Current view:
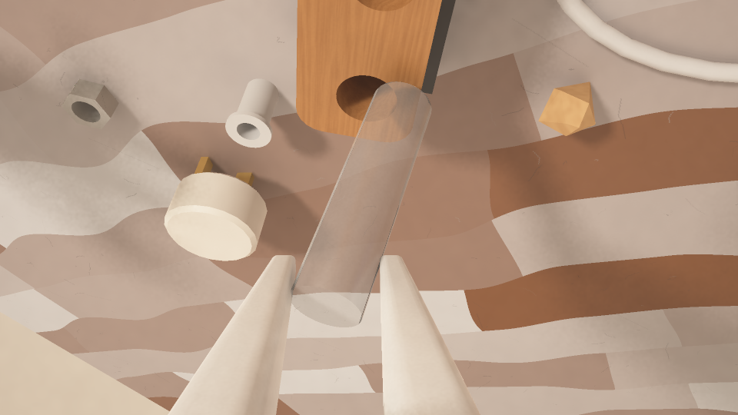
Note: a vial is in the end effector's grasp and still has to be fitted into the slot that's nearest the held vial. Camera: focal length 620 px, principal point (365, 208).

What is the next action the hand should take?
Tilt the vial's back end 8.4° right, pivoting on its tip. Shift the vial 11.2 mm left and 5.9 mm farther from the camera. Then slide it straight in.
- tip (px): (403, 103)
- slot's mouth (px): (366, 99)
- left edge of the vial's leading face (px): (377, 95)
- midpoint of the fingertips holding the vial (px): (337, 264)
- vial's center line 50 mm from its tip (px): (353, 234)
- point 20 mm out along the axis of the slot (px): (356, 145)
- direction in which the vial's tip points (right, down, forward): [0.29, -0.76, 0.58]
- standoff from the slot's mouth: 5.0 mm
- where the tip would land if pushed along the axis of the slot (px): (404, 91)
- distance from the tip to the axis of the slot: 12.7 mm
